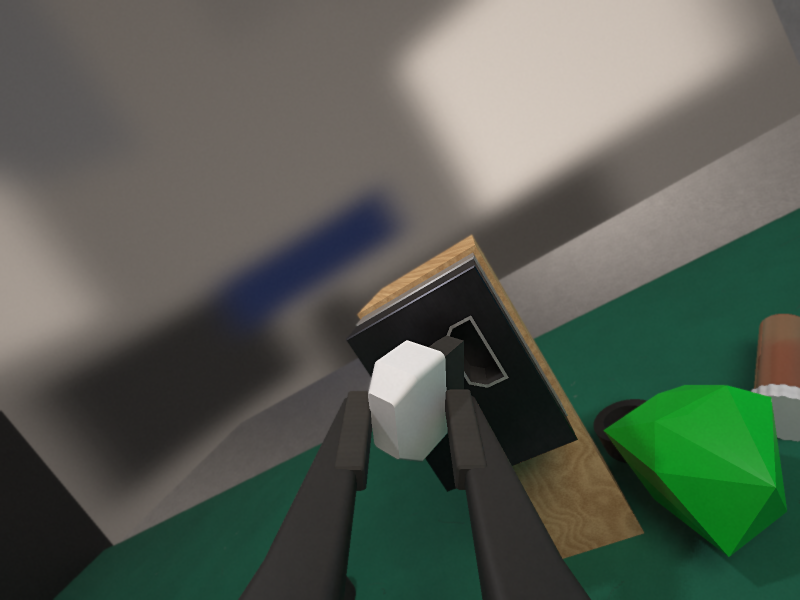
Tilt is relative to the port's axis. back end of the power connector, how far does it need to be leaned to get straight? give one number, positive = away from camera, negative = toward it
-10°
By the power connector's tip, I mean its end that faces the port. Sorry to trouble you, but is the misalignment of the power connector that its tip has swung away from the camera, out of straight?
No
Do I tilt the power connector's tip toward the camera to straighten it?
No.
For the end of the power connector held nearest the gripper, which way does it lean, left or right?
left
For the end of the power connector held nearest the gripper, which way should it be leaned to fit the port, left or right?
right
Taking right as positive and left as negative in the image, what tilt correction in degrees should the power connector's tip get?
-30°
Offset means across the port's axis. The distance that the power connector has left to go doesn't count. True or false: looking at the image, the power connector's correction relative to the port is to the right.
True
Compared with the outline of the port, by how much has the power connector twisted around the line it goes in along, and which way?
Clockwise, 32°.
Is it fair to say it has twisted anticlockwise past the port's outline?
No
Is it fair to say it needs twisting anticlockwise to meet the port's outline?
Yes
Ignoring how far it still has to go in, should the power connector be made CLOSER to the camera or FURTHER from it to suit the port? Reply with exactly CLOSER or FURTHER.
CLOSER
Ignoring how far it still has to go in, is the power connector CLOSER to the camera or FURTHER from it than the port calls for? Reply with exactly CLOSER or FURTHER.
FURTHER
